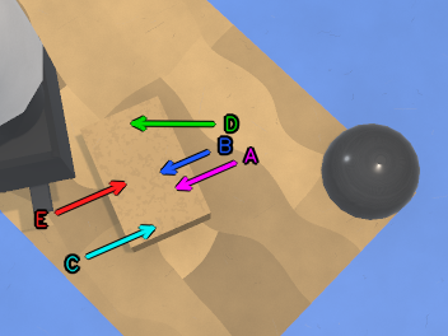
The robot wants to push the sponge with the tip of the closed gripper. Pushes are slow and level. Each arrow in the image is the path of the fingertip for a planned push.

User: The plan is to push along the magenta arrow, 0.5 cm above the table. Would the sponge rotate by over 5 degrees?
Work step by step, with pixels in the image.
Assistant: The push goes from [234, 163] to [178, 187].
In the image, it goes mostly left.
The center of mass is at [146, 174].
The push's line passes below the center of mass.
Pushing left, below the center of mass, turns it clockwise.
Answer: Yes.
